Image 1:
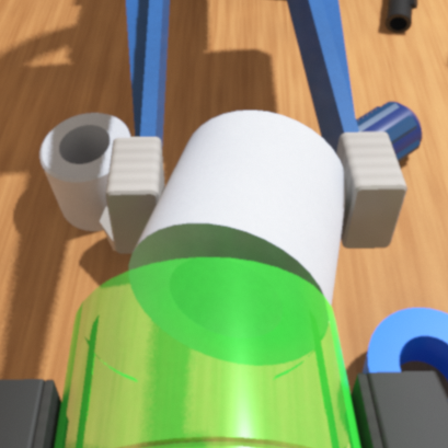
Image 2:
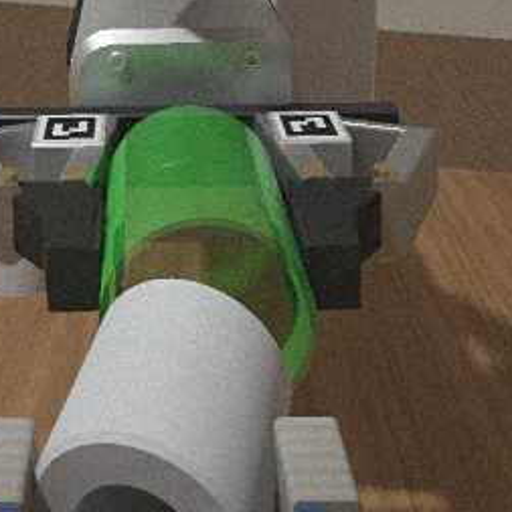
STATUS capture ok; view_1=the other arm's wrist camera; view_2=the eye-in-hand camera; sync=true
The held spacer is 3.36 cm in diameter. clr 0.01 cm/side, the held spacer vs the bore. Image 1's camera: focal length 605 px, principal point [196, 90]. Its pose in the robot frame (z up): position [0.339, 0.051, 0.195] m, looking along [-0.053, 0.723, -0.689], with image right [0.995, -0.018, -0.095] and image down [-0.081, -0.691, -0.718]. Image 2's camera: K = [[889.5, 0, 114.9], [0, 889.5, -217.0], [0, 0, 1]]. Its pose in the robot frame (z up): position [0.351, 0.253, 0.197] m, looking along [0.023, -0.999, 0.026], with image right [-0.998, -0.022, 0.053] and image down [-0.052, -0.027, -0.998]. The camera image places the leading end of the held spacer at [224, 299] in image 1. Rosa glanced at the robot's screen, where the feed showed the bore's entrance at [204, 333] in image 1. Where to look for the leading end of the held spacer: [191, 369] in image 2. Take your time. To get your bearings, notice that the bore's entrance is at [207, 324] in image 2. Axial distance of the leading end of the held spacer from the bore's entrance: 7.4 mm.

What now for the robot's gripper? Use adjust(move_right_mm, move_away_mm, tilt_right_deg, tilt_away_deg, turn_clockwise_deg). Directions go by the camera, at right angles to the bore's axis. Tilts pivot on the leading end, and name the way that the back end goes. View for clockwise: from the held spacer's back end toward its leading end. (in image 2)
adjust(3.6, -2.6, 18, -6, 0)

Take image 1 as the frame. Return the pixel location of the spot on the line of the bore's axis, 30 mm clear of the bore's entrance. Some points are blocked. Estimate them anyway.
[201, 182]

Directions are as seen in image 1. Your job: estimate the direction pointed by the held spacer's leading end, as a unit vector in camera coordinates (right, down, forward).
[-0.29, 0.53, -0.80]

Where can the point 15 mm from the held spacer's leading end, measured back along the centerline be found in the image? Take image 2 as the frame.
[168, 444]

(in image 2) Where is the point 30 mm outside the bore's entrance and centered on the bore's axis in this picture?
[223, 458]

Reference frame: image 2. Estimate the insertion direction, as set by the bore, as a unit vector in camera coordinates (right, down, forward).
[0.03, -0.04, 1.00]

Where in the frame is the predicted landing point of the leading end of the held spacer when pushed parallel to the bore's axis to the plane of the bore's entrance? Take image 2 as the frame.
[189, 340]

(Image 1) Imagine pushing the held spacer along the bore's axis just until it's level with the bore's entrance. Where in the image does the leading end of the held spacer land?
[226, 343]

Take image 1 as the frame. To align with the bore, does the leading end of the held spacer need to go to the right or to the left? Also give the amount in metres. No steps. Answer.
0.0033 m left

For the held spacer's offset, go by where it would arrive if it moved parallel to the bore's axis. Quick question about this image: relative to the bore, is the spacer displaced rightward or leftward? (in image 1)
It's displaced rightward.
